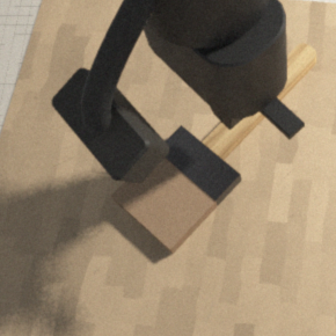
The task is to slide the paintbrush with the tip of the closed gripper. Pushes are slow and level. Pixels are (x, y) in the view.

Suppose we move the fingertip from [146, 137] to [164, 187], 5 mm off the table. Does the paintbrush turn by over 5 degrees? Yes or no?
Yes
